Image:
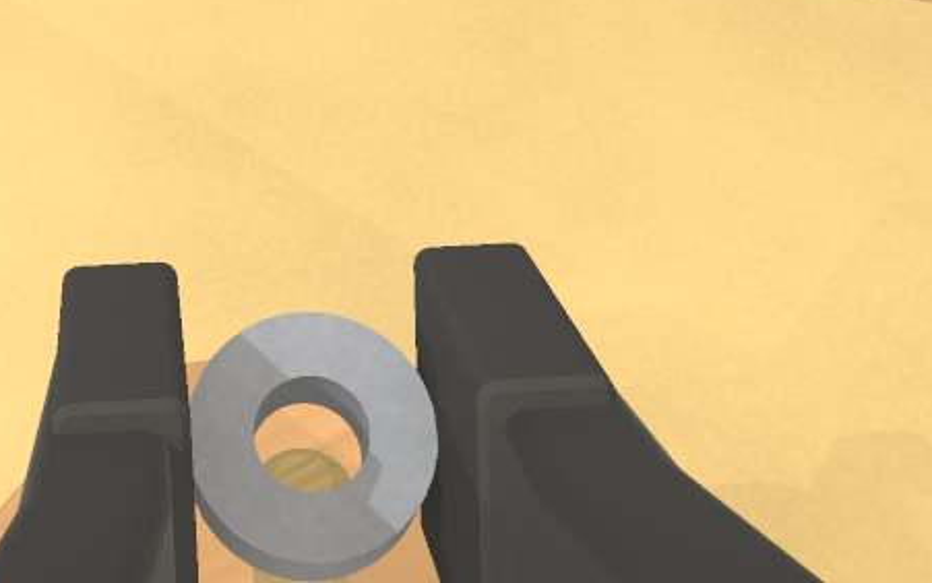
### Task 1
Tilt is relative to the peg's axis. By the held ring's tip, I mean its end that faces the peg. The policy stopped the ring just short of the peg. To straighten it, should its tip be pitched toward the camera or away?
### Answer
Its tip should be pitched toward the camera.
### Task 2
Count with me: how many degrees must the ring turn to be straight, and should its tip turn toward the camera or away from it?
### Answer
19 degrees, toward the camera.
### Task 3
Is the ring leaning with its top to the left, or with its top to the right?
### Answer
Top to the right
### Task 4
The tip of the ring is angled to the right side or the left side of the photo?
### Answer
It is angled to the left side.
